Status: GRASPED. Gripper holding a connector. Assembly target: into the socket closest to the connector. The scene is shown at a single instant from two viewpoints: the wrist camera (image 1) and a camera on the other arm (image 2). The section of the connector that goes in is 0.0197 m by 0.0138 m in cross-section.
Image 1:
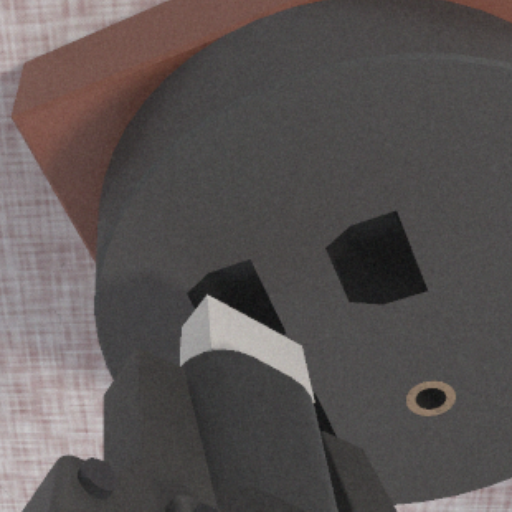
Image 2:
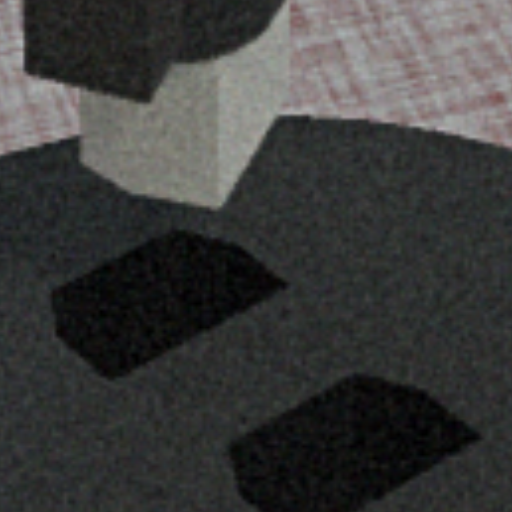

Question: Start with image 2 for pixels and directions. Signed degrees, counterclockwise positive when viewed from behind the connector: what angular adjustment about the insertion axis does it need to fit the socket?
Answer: -35
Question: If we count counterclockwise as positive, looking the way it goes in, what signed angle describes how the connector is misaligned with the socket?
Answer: 35°
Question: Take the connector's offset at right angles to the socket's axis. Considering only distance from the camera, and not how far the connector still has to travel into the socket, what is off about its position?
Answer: It is too far from the camera
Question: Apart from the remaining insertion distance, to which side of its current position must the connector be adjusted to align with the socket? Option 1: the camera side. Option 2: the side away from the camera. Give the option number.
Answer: 1
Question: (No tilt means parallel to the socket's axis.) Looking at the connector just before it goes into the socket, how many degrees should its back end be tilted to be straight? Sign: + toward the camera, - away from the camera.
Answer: +3°
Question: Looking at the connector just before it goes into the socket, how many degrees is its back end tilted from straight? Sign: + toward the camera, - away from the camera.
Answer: -3°
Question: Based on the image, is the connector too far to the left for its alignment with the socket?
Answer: No
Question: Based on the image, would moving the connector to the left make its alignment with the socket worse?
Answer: No
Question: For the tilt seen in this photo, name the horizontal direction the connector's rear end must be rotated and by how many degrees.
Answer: Left, 5°
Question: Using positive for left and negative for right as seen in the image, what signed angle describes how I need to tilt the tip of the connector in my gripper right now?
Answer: -5°
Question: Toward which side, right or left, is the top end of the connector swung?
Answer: right
